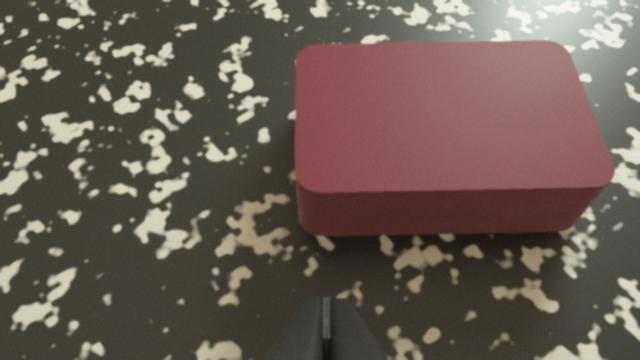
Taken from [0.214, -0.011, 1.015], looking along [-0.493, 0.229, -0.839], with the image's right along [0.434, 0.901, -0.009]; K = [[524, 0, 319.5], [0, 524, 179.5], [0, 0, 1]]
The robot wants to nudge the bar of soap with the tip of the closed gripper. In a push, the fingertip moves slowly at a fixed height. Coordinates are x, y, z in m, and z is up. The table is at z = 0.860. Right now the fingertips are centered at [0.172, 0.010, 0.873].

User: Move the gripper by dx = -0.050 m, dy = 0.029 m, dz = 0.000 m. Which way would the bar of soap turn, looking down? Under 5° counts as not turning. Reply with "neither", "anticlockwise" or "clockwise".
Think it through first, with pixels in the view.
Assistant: The push goes from [326, 319] to [339, 150].
In the view, it goes mostly up.
The center of mass is at [435, 135].
The push's line passes left of the center of mass.
Pushing up, left of the center of mass, turns it clockwise.
Answer: clockwise

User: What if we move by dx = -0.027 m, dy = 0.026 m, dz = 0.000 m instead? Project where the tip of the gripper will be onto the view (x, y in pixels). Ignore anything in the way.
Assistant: [363, 206]

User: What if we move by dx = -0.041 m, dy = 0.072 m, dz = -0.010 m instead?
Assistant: [456, 139]
